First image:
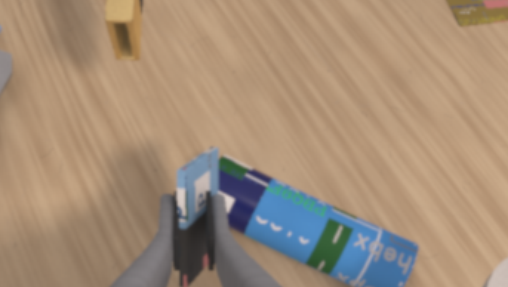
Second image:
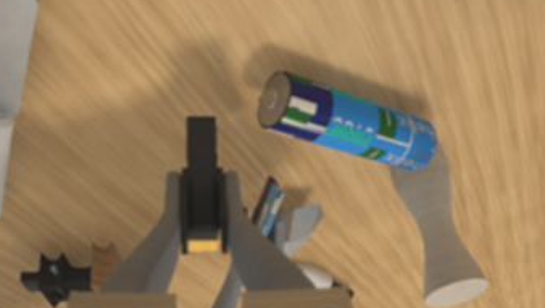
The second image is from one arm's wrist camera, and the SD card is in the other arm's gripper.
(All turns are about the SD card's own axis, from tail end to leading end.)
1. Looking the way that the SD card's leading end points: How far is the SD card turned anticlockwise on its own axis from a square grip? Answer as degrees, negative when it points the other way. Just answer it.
22.2
